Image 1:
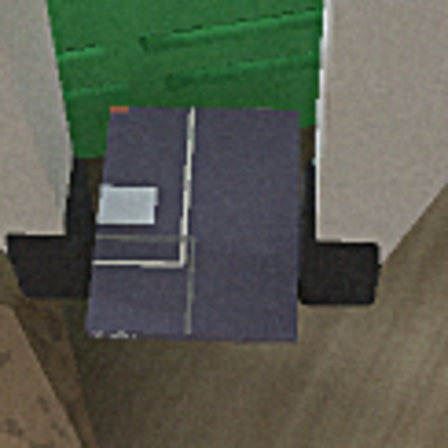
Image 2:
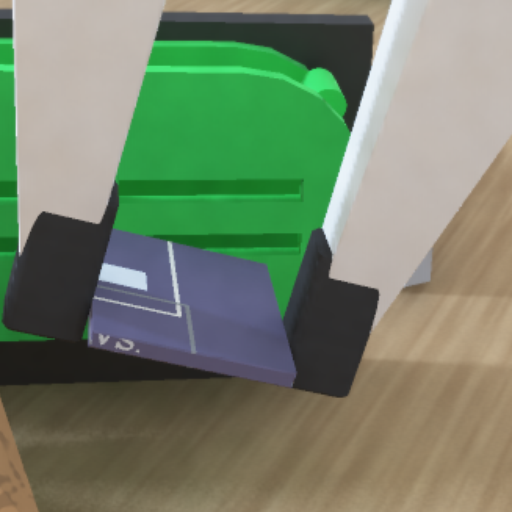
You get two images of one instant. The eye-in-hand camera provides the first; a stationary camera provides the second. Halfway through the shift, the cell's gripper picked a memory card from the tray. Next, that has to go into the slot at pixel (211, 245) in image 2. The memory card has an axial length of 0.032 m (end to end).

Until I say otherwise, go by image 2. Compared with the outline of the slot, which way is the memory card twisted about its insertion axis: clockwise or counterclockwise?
It's twisted clockwise.
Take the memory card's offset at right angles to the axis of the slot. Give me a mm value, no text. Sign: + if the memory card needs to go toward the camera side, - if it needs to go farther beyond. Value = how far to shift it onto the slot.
-3.6
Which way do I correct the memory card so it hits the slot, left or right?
right
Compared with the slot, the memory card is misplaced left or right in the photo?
Left
